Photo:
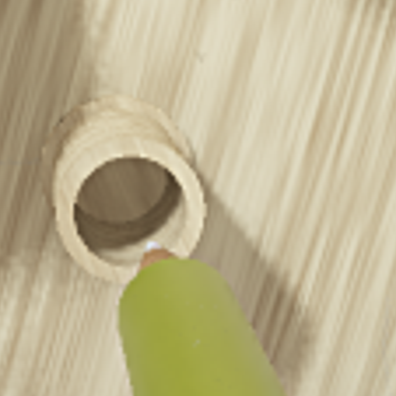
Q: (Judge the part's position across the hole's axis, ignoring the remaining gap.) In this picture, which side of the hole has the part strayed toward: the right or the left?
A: It has strayed toward the right.

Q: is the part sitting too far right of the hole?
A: yes
